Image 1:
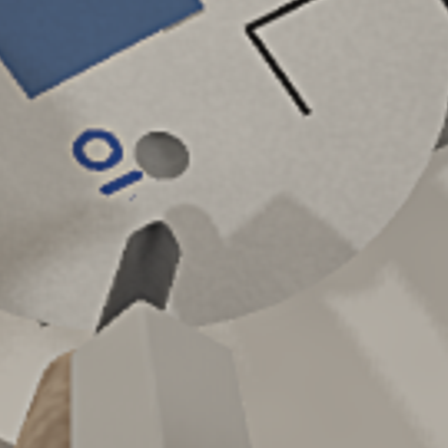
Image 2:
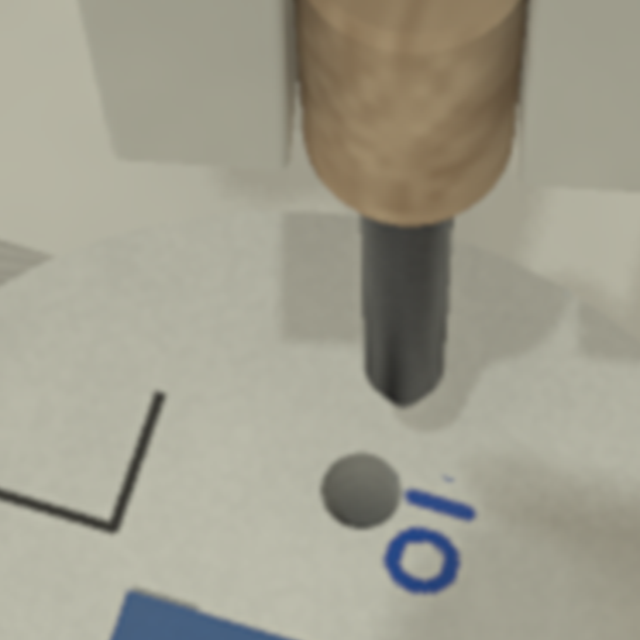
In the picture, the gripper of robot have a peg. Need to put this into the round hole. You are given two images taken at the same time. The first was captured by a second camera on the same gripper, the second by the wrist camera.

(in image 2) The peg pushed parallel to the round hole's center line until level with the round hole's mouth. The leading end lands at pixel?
(402, 443)
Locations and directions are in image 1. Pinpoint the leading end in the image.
(159, 231)
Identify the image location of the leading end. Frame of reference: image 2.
(403, 391)
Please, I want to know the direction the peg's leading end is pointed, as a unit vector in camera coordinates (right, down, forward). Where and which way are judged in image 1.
[0.24, -0.38, 0.89]
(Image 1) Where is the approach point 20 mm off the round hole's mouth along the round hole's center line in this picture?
(116, 285)
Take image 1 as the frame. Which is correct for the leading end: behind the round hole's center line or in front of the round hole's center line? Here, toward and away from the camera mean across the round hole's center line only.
Behind
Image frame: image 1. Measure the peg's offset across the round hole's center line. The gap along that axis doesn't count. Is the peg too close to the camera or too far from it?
Too far
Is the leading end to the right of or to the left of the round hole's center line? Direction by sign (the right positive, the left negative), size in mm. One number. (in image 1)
+2.0
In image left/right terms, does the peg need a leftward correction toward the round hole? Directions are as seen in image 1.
Yes
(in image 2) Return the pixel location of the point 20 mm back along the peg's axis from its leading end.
(407, 169)
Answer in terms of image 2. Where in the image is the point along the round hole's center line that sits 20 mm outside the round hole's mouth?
(356, 303)
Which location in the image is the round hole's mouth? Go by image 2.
(361, 491)
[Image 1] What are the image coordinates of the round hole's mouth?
(161, 155)
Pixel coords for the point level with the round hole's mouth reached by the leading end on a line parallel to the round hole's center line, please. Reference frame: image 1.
(171, 194)
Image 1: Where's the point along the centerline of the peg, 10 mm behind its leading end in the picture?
(137, 299)
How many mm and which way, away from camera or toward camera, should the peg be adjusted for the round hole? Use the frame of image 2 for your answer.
3.2 mm toward the camera.
